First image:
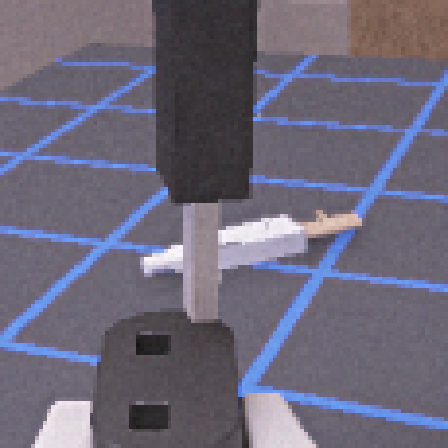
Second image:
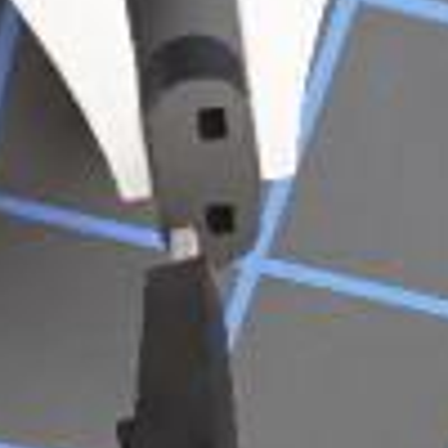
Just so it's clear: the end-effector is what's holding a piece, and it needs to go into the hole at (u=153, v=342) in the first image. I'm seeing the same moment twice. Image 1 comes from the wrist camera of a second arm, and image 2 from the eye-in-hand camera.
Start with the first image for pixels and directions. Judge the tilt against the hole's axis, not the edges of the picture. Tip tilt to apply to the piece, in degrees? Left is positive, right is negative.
-3°
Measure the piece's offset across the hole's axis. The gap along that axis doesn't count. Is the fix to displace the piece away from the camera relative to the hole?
No
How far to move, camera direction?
1 mm toward the camera.
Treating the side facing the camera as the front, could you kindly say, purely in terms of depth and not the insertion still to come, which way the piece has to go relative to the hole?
Toward the front
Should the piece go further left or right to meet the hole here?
left
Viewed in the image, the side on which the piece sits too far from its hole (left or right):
Right
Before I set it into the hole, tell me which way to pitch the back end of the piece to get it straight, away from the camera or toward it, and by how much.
Away from the camera by 3°
